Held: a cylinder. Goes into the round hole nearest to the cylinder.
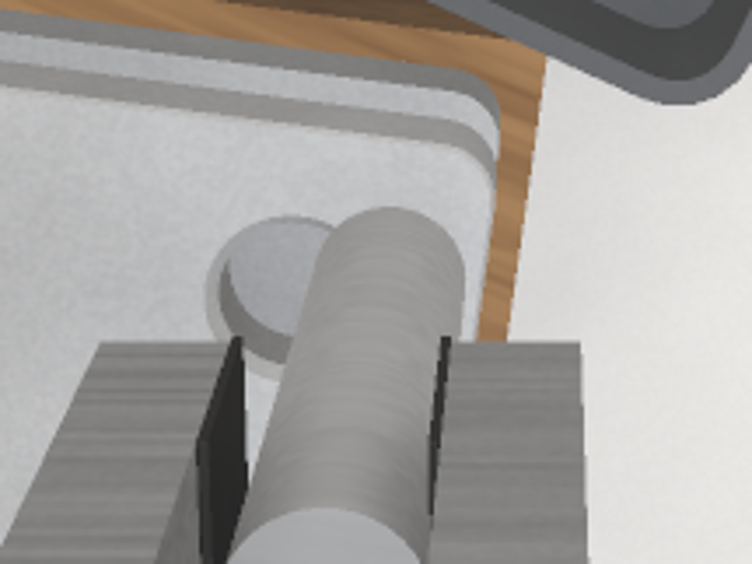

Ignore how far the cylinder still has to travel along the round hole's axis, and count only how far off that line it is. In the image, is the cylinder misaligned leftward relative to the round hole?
No

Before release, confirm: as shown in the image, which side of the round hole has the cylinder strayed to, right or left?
Right

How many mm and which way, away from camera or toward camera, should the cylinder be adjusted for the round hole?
6.4 mm away from the camera.

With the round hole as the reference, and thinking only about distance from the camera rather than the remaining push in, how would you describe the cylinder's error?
Closer to the camera than the target
